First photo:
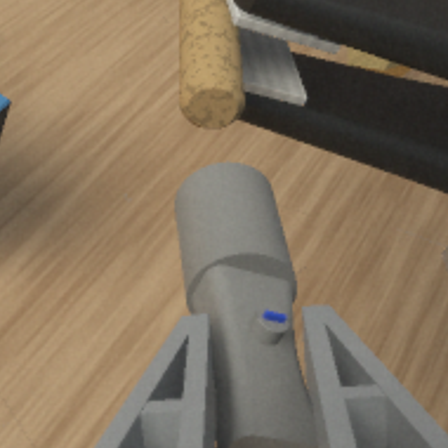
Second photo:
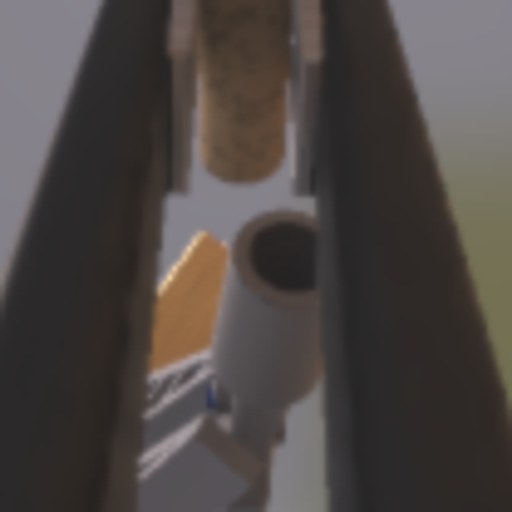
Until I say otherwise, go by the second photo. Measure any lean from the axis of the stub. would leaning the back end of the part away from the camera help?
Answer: yes
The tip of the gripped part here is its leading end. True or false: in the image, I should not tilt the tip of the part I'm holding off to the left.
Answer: False
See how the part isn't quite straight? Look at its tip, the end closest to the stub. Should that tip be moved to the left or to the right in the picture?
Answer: Left
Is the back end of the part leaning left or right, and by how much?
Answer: Left, 7°
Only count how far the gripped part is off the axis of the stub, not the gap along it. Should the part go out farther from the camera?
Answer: Yes
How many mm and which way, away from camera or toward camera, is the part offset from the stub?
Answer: 3.9 mm toward the camera.
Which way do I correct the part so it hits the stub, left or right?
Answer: left
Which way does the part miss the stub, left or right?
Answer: right
